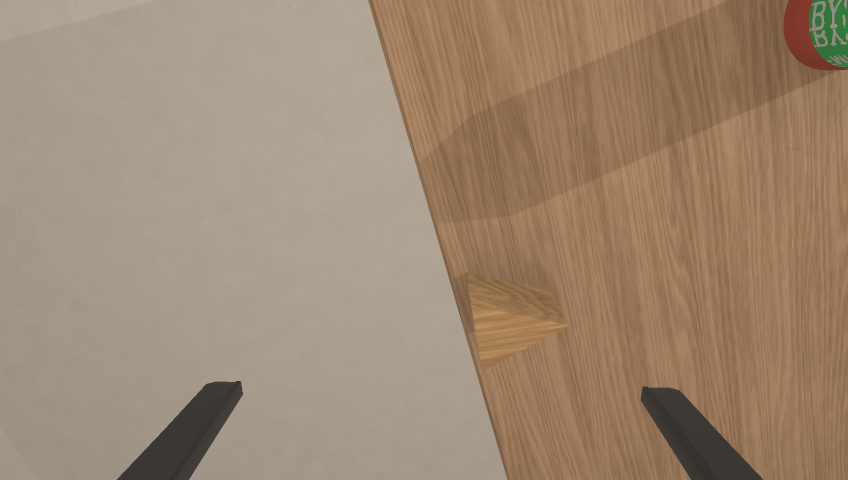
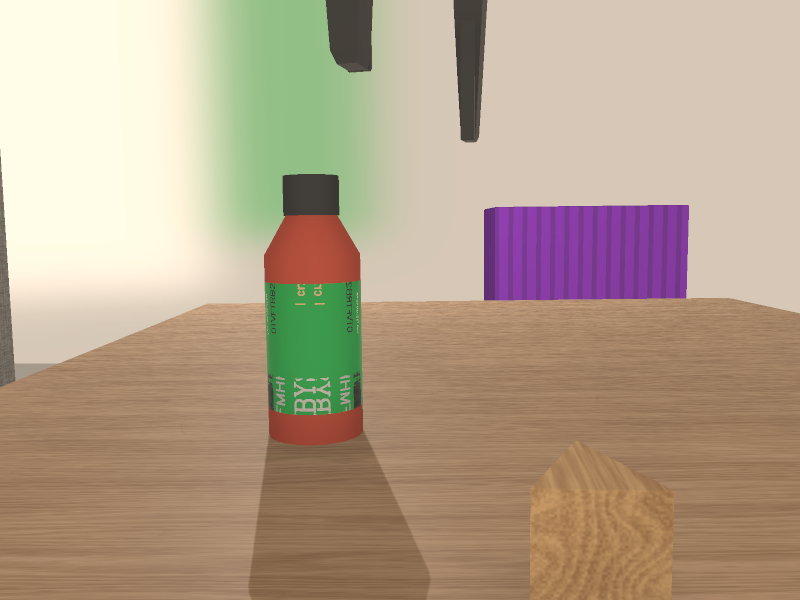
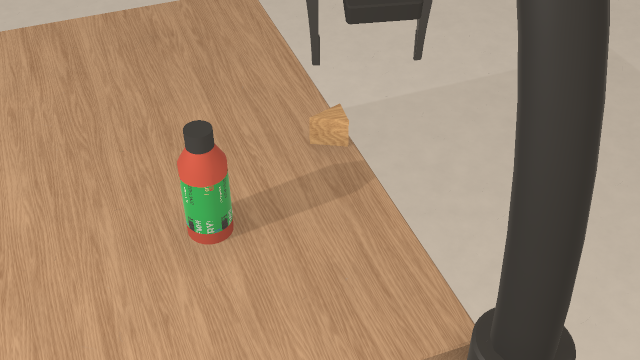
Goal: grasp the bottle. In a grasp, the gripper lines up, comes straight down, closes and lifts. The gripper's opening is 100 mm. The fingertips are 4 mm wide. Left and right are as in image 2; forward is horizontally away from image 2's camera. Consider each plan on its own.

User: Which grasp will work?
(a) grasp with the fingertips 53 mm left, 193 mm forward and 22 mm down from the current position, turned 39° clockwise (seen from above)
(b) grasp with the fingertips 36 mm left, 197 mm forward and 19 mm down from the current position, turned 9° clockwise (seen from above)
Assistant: (a)

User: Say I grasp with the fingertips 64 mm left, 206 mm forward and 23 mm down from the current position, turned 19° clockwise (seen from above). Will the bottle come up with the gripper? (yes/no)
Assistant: no

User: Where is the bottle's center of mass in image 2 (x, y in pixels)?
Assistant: (314, 324)

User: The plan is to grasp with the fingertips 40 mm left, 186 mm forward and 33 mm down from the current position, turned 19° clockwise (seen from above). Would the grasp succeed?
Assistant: No.

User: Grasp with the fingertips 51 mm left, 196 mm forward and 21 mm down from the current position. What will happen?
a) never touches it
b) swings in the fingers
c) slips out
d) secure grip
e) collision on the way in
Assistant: d

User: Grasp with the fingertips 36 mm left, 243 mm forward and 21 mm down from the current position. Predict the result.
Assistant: A finger hits the bottle on the way in.

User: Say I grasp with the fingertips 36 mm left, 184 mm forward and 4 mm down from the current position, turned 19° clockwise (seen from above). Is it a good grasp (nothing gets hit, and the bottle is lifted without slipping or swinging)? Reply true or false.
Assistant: false

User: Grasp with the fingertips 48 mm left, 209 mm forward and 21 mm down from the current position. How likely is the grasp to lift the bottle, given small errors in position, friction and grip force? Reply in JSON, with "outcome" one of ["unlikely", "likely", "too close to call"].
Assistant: {"outcome": "likely"}

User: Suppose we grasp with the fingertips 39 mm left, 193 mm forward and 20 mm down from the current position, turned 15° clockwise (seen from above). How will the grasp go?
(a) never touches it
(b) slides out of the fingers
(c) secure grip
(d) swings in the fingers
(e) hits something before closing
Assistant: b

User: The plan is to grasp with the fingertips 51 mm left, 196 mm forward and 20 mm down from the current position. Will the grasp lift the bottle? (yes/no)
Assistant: yes
